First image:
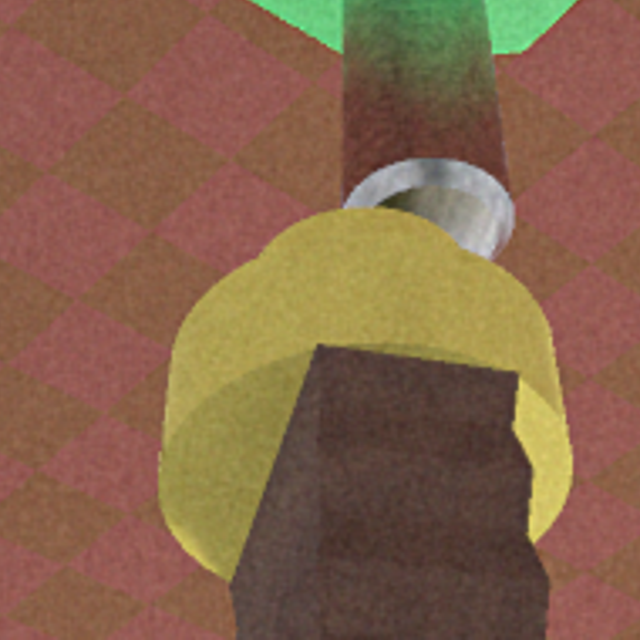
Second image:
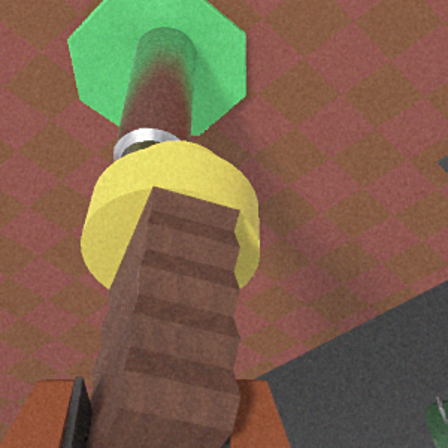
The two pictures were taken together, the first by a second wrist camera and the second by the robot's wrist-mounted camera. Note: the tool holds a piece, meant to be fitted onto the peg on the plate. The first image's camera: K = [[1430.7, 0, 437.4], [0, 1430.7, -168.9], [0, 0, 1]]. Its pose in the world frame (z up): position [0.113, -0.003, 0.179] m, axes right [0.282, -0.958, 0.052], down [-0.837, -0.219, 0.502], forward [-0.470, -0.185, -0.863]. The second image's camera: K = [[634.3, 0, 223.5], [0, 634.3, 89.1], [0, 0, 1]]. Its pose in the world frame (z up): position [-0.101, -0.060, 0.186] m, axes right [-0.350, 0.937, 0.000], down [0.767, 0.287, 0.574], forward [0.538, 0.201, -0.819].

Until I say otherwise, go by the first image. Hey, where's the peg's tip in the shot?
[428, 236]
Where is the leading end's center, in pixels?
[361, 285]
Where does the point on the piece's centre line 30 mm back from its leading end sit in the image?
[369, 554]
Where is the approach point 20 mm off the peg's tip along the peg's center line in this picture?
[438, 392]
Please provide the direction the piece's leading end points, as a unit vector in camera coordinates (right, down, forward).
[-0.07, -0.50, 0.86]
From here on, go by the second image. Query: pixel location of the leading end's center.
[179, 177]
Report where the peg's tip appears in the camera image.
[150, 163]
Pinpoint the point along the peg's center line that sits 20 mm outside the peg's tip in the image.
[142, 224]
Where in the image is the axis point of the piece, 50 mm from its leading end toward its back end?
[156, 372]
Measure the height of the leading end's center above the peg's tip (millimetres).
5 mm
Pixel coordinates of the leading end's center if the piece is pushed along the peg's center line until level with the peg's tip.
[180, 162]
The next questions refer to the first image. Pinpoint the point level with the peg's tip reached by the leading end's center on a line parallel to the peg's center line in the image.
[360, 246]
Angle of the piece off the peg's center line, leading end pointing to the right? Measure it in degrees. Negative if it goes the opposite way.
-1.1
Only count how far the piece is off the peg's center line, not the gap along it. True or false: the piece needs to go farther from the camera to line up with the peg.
False
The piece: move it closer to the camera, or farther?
Closer
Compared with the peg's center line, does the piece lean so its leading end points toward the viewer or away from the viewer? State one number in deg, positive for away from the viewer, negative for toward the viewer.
-0.1
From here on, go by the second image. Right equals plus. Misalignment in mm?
7 mm
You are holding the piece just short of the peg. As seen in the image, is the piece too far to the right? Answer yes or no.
Yes
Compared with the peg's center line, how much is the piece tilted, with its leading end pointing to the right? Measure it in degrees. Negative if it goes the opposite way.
1.1
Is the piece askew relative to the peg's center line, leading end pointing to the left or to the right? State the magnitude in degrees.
right, 1.1°
